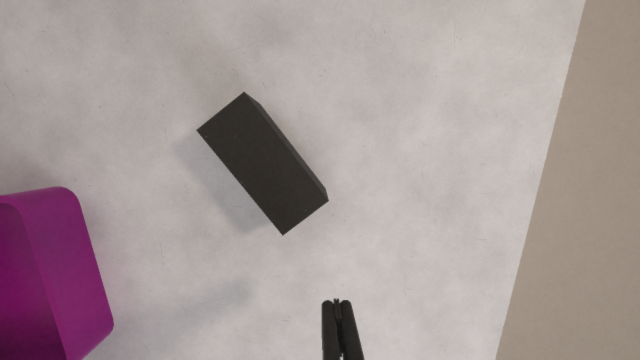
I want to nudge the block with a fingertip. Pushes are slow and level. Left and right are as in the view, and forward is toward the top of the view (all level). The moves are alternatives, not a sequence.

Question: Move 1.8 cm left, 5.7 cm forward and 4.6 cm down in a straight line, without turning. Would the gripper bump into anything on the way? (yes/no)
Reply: yes

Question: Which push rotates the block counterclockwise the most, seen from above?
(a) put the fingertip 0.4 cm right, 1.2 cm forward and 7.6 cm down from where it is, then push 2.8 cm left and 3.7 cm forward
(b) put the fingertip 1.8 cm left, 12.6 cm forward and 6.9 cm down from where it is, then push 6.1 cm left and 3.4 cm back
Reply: (b)

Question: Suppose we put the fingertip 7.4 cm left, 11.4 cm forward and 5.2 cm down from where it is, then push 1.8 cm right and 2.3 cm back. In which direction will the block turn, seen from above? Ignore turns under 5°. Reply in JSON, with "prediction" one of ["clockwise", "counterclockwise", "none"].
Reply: {"prediction": "none"}

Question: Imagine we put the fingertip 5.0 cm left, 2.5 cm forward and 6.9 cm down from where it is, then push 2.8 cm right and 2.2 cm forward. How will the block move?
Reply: It slides, and turns counterclockwise by about 35° (seen from above).

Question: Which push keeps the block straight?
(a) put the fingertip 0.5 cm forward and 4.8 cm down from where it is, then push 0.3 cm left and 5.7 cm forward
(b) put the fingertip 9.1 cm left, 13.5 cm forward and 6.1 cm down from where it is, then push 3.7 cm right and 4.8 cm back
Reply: (b)

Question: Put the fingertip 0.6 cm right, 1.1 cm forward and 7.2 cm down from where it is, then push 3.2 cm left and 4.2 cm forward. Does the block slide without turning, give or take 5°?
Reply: Yes.

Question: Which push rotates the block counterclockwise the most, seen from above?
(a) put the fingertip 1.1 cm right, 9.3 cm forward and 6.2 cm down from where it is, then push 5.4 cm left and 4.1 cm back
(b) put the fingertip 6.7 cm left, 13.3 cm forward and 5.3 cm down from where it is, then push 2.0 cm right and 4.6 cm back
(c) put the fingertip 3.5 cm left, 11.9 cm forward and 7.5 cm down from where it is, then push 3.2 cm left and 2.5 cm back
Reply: (c)

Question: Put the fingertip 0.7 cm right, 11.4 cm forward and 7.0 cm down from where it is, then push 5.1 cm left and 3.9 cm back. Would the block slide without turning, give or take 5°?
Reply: No.

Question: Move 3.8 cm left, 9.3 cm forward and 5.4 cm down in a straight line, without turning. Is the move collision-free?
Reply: No

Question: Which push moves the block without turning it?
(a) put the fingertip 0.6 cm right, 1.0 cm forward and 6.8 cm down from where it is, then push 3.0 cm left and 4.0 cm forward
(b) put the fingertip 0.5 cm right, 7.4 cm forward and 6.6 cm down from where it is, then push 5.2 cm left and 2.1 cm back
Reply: (a)
